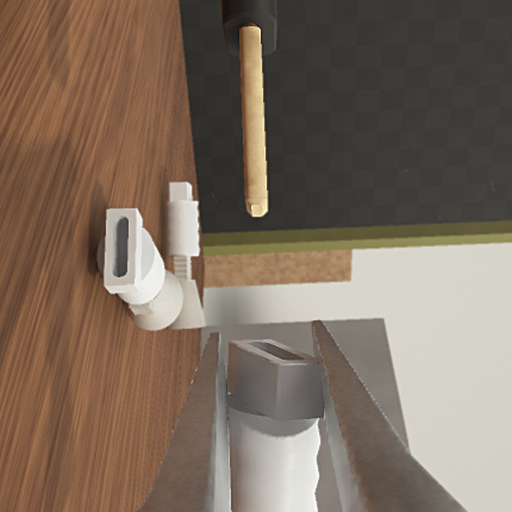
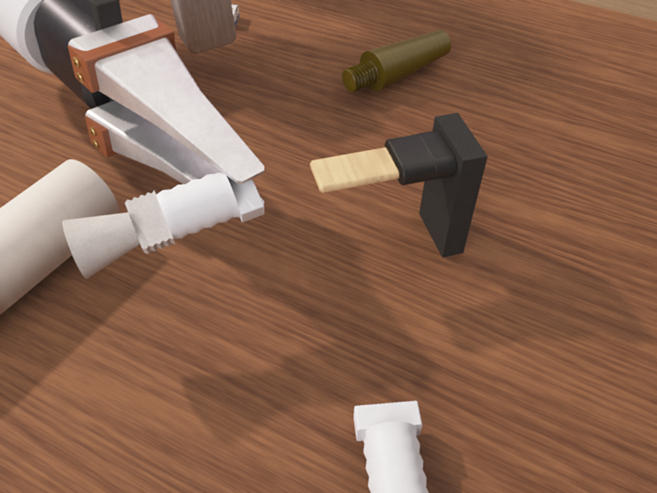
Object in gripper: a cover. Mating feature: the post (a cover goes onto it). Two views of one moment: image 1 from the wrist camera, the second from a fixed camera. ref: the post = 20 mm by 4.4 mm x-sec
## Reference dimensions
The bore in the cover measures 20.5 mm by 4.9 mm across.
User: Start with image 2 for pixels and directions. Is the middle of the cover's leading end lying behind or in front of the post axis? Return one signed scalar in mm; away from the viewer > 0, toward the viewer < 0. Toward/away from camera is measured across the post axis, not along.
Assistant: -2.2
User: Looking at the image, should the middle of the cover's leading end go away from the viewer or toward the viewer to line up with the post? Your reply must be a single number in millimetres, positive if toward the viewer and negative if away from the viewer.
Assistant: -2.2
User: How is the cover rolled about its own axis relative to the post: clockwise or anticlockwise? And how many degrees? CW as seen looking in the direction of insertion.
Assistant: Clockwise, 23.9°
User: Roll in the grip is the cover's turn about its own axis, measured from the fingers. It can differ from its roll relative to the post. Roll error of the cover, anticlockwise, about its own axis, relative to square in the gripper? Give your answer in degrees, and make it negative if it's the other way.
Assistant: -22.7
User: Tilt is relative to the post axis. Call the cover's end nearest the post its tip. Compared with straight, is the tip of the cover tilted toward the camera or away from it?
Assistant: The tip is tilted 2.6° away from the camera.
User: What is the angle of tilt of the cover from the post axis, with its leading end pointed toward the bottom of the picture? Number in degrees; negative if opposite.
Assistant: -9.4
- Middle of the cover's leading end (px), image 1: (274, 350)
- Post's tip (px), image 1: (257, 211)
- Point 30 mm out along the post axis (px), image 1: (262, 359)
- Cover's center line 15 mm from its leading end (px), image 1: (271, 426)
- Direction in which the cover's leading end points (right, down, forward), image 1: [0.05, -1.00, 0.06]
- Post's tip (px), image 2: (315, 176)
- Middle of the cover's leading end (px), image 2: (253, 185)
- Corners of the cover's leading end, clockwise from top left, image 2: (242, 155), (264, 206), (264, 214), (242, 165)
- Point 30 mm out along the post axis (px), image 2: (249, 188)
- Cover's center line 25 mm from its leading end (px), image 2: (199, 204)
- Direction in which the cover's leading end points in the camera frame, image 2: [0.91, -0.36, 0.21]
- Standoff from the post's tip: 28.4 mm
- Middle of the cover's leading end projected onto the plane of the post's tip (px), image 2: (315, 173)
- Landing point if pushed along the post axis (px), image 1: (269, 210)
